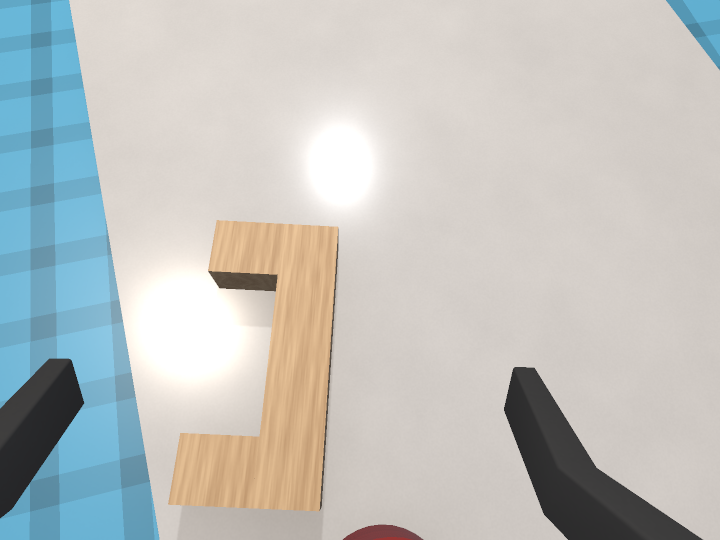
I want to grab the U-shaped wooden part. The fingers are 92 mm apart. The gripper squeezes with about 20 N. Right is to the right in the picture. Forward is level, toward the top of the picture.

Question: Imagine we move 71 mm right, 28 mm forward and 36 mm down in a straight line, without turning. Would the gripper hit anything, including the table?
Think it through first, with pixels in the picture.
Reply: Path of the gripper's tip: (295, 385) to (540, 314)
Height above the table: 59 mm to 23 mm
Nothing is in the way.
Answer: No
